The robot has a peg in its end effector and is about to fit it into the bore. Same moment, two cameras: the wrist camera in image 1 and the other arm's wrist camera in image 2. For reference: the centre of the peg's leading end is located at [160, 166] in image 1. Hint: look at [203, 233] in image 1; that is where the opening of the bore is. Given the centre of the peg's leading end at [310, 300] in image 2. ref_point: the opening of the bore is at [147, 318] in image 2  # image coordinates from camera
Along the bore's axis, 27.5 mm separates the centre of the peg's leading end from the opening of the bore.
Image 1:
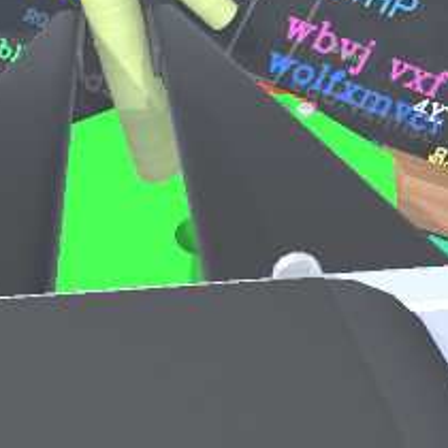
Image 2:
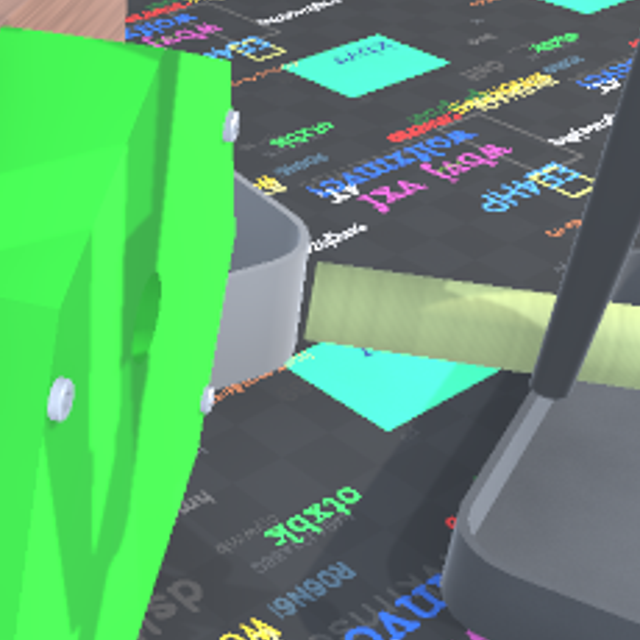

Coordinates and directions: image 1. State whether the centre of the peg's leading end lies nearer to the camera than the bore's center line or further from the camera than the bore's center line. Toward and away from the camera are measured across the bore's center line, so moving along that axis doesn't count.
Nearer
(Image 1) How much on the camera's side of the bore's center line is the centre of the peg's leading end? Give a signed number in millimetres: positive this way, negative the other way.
4.6
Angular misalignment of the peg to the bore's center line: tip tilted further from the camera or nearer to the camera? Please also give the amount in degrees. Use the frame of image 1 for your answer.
1° nearer
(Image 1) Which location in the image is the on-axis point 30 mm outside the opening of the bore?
[191, 144]
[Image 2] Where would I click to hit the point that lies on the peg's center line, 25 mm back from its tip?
[452, 321]
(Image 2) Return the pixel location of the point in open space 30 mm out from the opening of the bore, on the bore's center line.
[310, 350]
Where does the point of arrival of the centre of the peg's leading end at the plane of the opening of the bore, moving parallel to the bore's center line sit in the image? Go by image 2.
[163, 273]
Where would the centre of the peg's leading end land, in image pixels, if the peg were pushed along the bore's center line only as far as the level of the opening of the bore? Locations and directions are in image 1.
[173, 248]
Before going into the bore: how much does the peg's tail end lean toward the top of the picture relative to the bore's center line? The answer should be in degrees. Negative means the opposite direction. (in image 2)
2
